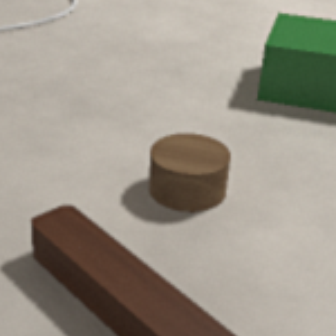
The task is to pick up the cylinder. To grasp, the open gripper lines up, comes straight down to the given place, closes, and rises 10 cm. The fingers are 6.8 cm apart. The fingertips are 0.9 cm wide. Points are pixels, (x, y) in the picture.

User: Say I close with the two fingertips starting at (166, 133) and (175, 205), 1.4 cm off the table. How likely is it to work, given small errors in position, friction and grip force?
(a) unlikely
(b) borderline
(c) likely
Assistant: c
